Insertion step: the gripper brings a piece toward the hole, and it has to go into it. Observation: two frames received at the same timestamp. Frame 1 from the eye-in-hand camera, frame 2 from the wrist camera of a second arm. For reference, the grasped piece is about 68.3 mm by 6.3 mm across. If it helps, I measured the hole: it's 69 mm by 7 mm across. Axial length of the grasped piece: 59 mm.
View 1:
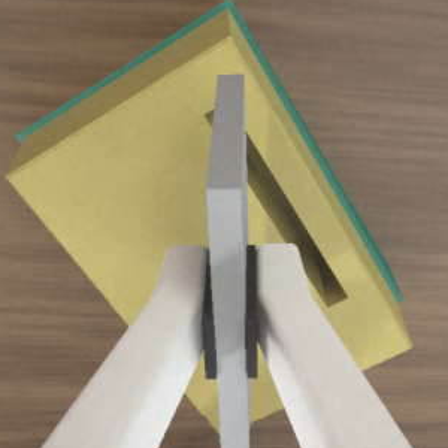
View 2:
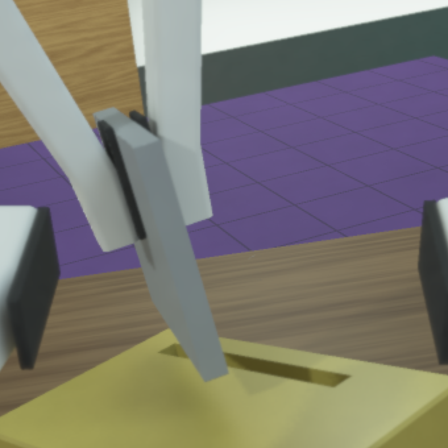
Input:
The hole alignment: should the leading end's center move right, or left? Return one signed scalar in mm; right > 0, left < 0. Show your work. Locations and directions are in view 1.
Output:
Leading end at (235, 205), hole at (281, 213)
Gap along the axis ≈ 10.2 mm
Pushed straight in, it lands at (234, 188)
Its miss has a component of 44.0 px left
Scale that way ≈ 3.69 px/mm
Offset = 44.0 / 3.69 = 11.9 mm
So: 11.9

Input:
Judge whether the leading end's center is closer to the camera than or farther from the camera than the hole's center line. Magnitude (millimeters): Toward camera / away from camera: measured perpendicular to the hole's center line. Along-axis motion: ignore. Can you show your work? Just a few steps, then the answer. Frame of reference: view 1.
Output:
View 1: leading end at (235, 205), hole at (281, 213)
View 2: leading end at (186, 333), hole at (246, 363)
Let g be the gap along the axis, d the offset away from view 1's camera, and s the offset to the right in view 1
s ≈ -11.9 mm
In view 1 it looks -4.0 mm out along the axis: 0.45 g + 0.89 d + 0.05 s = -4.0
In view 2 it looks 11.5 mm out along the axis: 0.93 g - 0.36 d + 0.1 s = 11.5
Solving: g = 10.2 mm, d = -9.0 mm
So: 9.0 mm closer

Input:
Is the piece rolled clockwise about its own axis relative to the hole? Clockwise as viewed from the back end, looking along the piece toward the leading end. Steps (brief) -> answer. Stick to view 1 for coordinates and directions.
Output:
Across its leading end, its midline runs from (223, 205) to (247, 205)
Matched to the hole, that would run from (225, 210) to (246, 199)
So it's rolled about 29° clockwise
So: Yes

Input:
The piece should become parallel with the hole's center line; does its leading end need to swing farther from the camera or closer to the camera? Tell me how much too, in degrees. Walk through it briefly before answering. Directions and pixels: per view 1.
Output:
If it were straight, the piece would be seen about 26° from end-on
It's seen about 28° from end-on
Its back end leans 28 - 26 = 2° farther from the camera, so its leading end points closer to the camera
So: 2° farther

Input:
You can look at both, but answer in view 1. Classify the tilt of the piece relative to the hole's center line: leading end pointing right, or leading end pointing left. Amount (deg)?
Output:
3° right

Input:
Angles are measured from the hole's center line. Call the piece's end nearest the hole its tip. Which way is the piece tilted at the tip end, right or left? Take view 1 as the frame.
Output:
Right
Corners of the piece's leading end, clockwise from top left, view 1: (217, 74), (244, 73), (250, 313), (228, 313)
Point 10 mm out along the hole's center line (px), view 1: (284, 230)
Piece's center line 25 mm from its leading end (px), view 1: (233, 255)
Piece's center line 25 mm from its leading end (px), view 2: (160, 248)
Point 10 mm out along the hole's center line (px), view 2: (238, 329)
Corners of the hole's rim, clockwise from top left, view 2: (156, 352), (174, 343), (352, 375), (334, 387)
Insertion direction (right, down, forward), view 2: [0.22, 0.92, 0.33]
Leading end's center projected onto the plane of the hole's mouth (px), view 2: (195, 367)

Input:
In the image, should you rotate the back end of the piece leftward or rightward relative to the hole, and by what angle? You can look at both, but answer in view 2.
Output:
Rightward, 2°

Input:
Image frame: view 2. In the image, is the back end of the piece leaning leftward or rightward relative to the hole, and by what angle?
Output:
Leftward, 2°

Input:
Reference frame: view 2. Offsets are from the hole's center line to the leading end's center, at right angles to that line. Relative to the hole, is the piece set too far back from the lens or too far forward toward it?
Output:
Too far back from the lens, 5.8 mm.

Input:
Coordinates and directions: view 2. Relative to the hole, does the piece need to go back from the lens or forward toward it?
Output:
Forward toward the lens, 5.8 mm.
